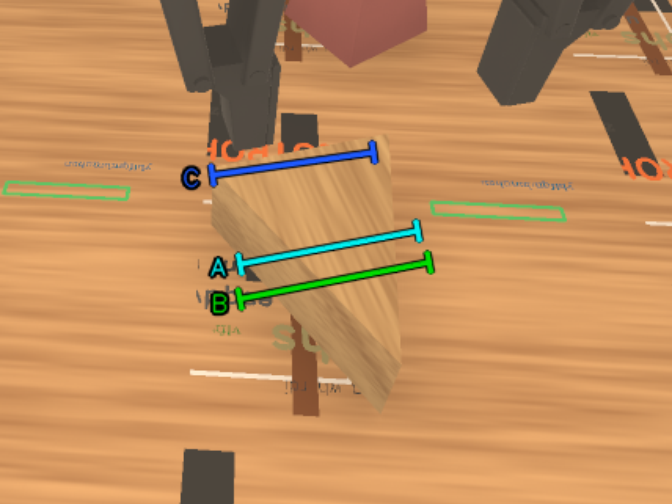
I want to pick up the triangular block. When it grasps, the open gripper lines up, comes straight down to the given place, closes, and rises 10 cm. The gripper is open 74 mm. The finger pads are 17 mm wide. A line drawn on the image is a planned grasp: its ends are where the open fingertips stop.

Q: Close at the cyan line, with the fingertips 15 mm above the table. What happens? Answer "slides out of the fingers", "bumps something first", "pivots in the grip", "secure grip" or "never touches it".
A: secure grip
